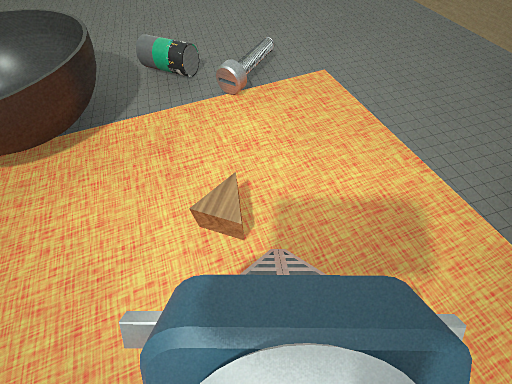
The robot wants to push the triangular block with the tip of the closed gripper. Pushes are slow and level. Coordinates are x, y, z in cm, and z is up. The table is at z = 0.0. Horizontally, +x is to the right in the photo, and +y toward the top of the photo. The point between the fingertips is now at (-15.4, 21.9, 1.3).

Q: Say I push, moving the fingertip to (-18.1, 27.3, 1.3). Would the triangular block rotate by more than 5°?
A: Yes.
